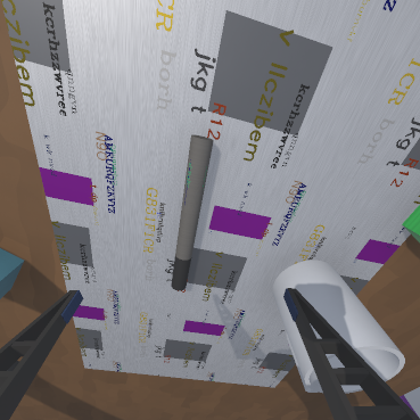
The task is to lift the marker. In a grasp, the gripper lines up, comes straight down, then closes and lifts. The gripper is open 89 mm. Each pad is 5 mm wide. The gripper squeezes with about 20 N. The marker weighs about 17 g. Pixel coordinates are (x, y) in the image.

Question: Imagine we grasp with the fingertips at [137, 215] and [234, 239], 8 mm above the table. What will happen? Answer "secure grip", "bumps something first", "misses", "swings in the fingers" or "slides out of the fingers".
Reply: secure grip
